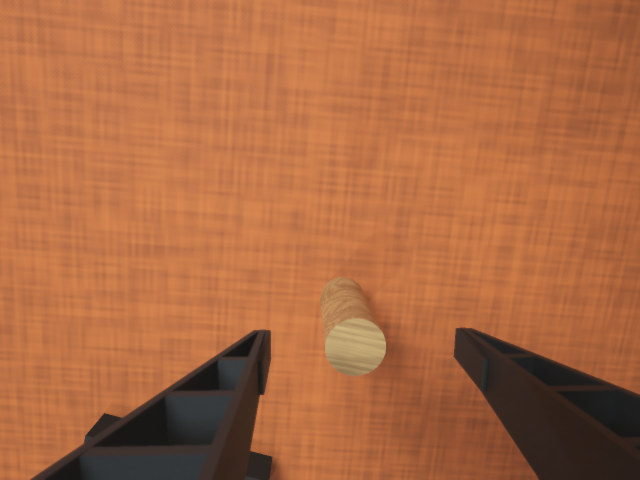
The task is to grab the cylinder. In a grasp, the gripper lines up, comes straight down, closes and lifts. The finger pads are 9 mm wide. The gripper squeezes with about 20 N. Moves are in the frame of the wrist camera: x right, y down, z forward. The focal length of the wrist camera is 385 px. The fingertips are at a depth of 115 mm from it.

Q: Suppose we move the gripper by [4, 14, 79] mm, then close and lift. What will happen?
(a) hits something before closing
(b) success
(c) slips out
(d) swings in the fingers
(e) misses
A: b

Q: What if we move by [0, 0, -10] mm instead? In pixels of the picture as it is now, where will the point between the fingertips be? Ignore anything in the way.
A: [367, 352]

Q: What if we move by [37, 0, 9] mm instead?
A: [474, 335]

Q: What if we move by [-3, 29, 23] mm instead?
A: [346, 406]

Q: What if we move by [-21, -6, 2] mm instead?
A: [295, 321]
